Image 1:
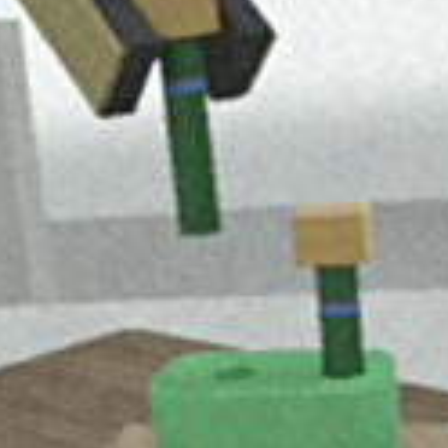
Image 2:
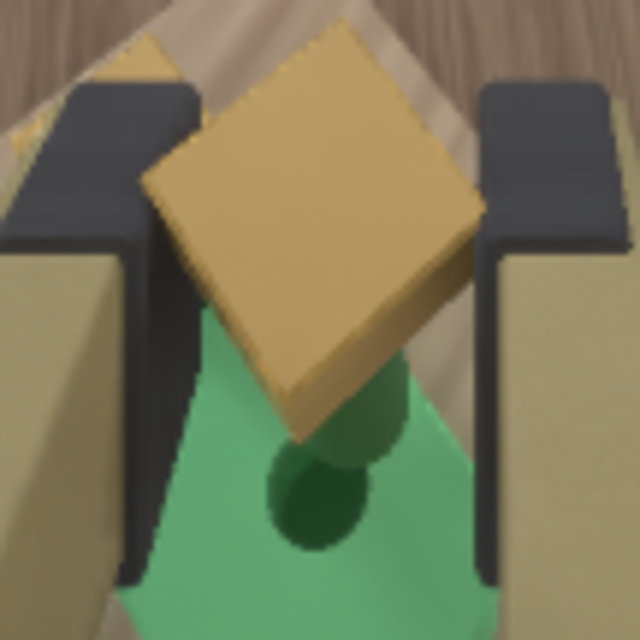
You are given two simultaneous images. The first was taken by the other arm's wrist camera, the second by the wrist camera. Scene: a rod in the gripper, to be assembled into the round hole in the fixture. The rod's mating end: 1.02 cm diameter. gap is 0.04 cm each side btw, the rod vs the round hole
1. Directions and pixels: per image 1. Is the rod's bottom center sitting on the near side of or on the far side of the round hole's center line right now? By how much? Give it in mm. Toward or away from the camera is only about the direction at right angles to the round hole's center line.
near side, 3.7 mm
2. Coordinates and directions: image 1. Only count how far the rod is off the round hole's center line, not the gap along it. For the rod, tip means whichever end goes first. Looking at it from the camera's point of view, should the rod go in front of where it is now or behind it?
behind
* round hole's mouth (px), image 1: (234, 373)
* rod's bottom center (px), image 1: (200, 232)
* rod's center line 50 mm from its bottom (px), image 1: (175, 20)
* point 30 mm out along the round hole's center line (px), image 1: (222, 254)
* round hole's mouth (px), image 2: (317, 486)
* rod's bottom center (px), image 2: (353, 401)
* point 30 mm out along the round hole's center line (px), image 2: (294, 423)
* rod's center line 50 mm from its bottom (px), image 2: (322, 231)
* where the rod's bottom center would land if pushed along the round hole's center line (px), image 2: (373, 480)
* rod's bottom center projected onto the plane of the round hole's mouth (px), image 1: (215, 380)
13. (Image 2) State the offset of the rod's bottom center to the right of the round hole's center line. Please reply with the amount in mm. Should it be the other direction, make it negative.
5.9
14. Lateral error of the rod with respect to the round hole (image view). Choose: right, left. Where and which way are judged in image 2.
Right
